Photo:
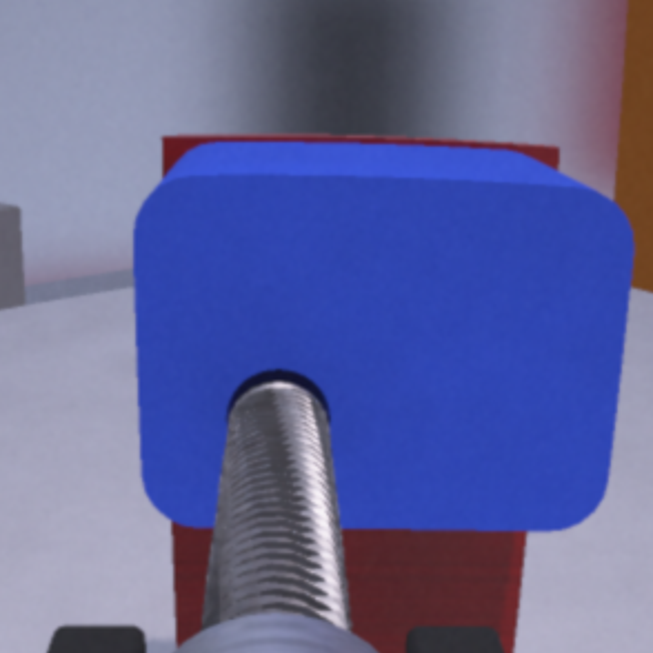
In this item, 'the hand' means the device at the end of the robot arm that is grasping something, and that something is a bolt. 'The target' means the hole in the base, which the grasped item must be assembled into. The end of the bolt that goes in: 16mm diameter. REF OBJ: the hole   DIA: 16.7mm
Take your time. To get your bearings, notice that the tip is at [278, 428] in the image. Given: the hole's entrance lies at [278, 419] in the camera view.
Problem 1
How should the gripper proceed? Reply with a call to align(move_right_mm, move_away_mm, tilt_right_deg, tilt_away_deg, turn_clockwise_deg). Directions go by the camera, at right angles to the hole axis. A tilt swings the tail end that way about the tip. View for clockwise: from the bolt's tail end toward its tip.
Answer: align(0.0, 0.0, 0, 0, 0)
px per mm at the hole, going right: 6.3
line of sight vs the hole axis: 18°
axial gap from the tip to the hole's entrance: 4.8 mm
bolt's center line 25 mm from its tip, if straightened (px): [278, 486]
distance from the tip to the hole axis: 0.0 mm
